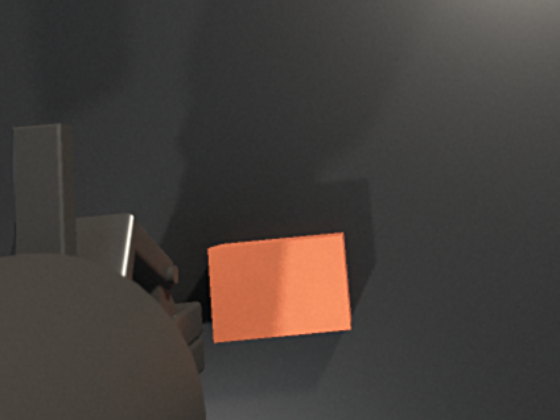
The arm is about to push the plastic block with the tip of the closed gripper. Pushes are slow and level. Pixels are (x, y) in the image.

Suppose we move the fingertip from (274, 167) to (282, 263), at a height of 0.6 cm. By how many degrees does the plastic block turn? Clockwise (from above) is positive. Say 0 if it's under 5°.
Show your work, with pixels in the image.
In the image, it goes mostly down.
The center of mass is at (282, 284).
The push's line passes through the center of mass.
Pushing down, through the center of mass, slides it with almost no turn.
Answer: 0
